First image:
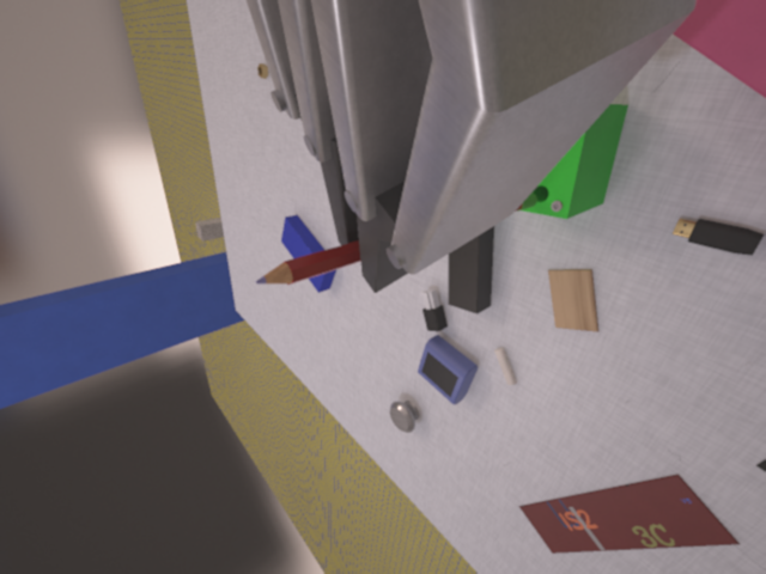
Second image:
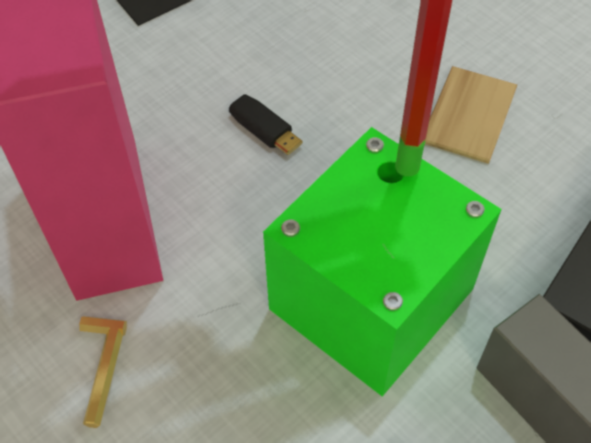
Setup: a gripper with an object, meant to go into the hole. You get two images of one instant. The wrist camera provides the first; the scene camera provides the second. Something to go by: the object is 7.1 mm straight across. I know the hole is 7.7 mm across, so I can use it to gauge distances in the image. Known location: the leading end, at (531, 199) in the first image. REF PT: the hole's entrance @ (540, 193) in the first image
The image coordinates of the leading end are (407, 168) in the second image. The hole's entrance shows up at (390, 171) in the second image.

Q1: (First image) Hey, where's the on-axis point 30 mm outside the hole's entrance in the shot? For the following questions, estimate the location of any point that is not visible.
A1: (508, 203)

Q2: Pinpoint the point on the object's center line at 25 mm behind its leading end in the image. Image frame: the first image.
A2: (504, 207)

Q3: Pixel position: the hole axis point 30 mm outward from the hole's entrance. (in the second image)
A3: (400, 103)

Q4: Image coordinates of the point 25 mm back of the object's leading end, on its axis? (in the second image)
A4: (417, 111)

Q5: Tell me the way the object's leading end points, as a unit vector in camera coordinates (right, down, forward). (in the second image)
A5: [0.02, 0.53, 0.84]

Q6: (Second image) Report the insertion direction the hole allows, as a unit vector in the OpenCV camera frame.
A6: [0.02, 0.53, 0.84]

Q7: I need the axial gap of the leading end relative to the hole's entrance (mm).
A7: 1.6

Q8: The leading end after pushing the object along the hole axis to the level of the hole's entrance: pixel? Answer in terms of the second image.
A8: (406, 171)

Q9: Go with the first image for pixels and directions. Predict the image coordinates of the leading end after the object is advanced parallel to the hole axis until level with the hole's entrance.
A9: (532, 199)

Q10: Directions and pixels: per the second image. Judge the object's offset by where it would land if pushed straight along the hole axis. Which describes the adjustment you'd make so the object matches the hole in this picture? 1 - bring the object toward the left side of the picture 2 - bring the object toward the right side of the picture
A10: 1

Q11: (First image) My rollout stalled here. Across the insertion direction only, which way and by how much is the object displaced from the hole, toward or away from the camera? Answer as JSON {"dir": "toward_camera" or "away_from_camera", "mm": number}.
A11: {"dir": "away_from_camera", "mm": 4.5}

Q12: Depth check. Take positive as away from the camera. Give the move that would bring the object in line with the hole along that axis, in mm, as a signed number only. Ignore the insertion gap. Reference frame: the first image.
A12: -4.5

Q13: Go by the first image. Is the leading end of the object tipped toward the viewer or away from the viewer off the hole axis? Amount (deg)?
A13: 0°
